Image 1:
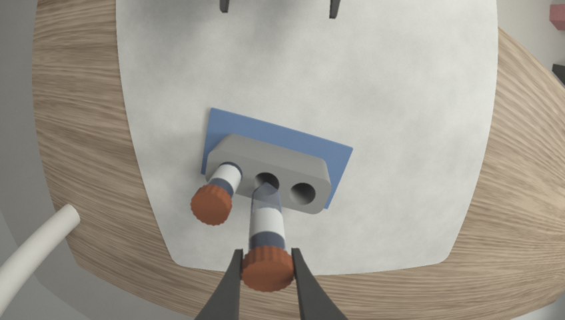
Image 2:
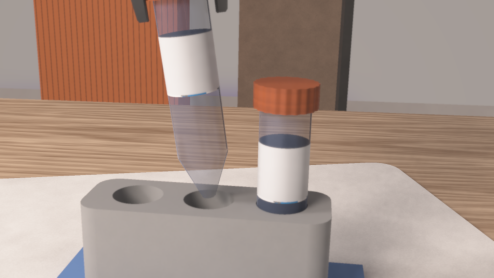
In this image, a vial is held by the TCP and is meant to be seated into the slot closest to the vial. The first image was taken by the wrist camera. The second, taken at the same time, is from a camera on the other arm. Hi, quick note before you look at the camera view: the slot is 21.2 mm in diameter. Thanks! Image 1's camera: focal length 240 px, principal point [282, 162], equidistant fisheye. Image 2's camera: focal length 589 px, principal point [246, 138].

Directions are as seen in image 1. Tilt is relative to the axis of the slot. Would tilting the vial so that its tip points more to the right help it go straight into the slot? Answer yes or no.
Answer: yes
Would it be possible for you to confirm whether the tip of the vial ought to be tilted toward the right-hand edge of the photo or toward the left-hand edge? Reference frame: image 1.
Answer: It ought to be tilted toward the right-hand edge.
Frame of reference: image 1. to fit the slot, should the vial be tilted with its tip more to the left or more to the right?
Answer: right
